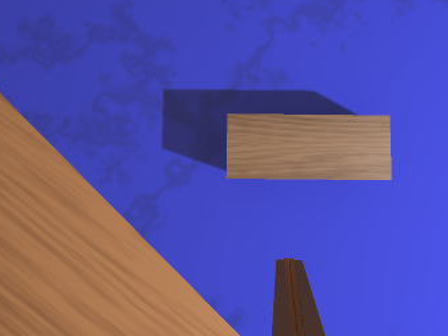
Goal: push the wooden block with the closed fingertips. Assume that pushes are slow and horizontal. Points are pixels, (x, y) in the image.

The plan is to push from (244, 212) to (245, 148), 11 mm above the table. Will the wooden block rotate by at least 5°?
Yes
